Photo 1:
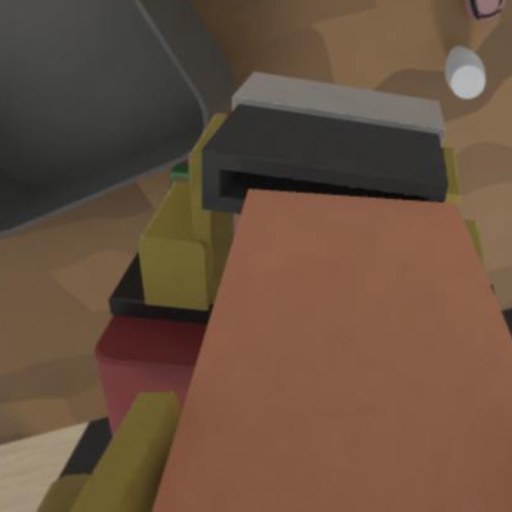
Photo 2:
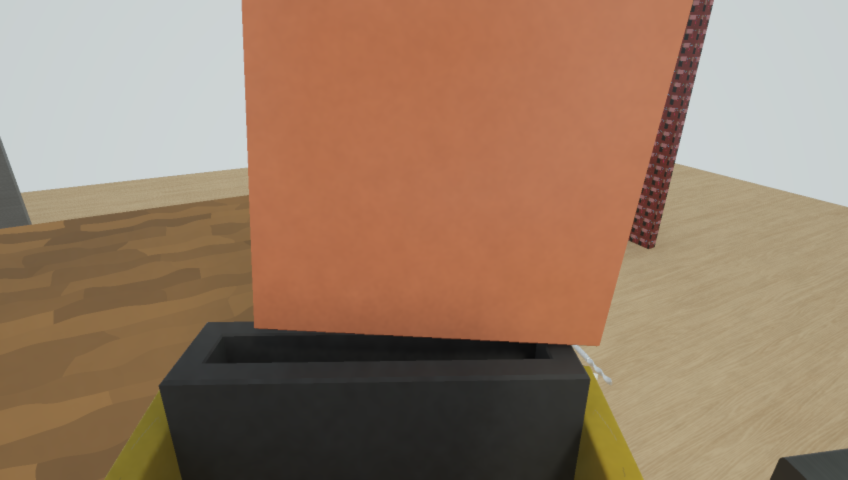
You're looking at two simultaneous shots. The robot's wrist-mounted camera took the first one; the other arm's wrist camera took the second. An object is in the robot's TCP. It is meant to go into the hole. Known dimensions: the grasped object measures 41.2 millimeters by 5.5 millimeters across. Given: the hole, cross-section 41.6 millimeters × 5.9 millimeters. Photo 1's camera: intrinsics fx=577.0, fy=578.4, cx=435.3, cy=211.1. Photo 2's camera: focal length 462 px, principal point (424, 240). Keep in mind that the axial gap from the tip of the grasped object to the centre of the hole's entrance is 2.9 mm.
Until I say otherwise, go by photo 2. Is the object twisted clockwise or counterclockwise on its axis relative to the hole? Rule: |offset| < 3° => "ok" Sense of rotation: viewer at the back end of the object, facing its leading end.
ok
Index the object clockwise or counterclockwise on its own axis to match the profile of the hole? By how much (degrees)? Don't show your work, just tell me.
1° clockwise
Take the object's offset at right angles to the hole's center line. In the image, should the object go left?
Yes
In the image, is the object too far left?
No
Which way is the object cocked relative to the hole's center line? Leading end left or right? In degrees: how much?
5° left
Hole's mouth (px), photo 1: (325, 197)
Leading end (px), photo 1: (355, 208)
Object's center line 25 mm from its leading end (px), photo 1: (360, 279)
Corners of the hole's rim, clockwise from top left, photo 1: (220, 169), (428, 198), (423, 223), (219, 196)
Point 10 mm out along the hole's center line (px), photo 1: (319, 220)
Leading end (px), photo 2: (430, 326)
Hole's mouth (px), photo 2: (380, 345)
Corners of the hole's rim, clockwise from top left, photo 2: (222, 334), (538, 330), (550, 357), (204, 362)
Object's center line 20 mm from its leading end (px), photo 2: (449, 167)
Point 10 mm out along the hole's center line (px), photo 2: (378, 274)
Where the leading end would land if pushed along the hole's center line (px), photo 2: (430, 345)
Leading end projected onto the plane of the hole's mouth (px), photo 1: (356, 202)
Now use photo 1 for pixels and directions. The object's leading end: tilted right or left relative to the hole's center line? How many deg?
5° left
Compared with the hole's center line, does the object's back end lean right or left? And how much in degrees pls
5° right
